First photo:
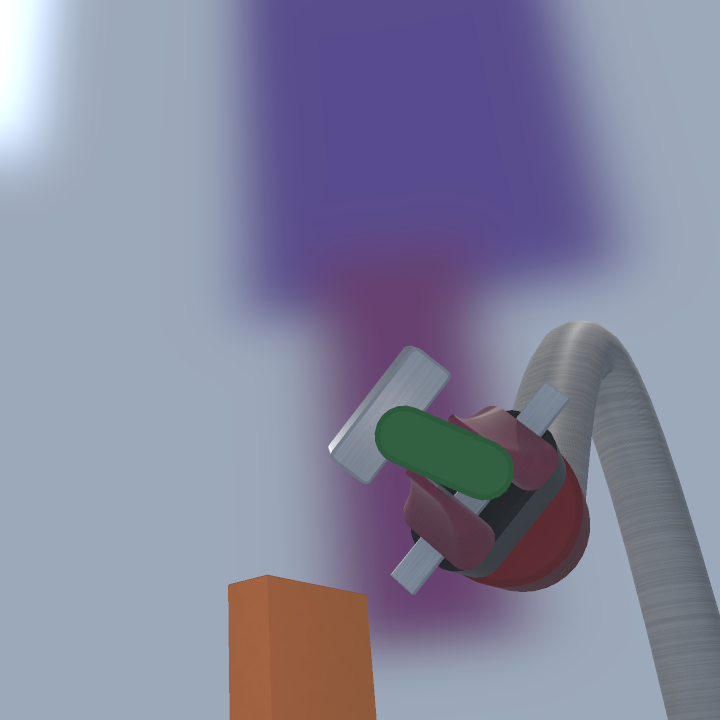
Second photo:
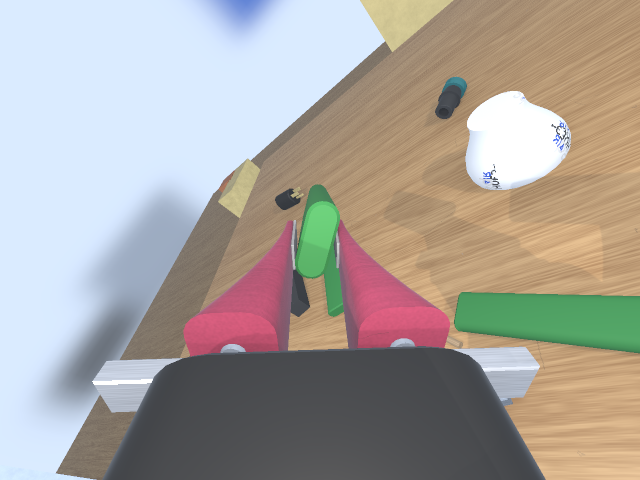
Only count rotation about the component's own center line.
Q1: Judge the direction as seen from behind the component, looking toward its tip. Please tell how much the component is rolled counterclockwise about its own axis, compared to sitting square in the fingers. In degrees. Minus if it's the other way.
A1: -16

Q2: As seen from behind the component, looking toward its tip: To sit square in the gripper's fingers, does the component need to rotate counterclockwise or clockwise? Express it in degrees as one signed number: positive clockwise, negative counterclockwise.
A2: -16

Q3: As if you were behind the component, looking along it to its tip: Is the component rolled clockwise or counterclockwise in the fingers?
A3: Clockwise

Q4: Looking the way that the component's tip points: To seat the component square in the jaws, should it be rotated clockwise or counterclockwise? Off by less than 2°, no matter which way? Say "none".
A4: Counterclockwise
